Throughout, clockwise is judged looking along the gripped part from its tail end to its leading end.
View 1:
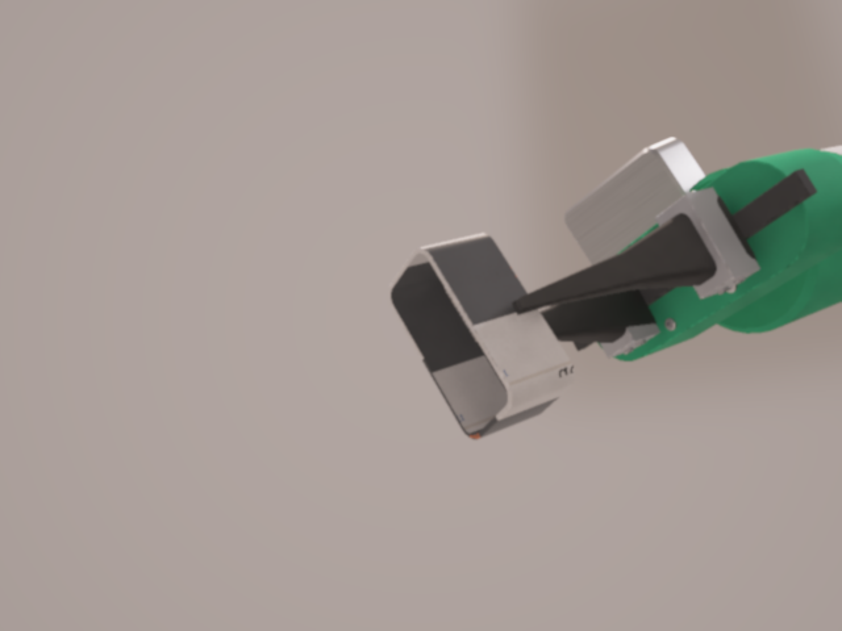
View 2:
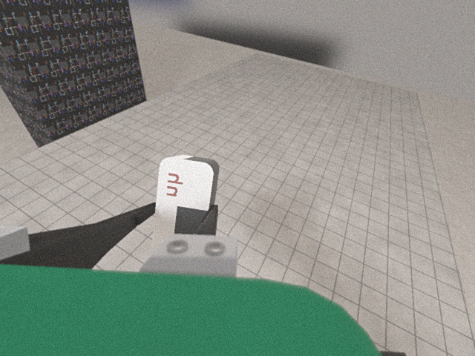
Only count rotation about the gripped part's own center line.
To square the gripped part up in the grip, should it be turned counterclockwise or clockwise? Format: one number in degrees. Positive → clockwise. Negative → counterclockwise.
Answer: -7
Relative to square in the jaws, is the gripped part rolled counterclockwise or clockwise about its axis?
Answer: clockwise
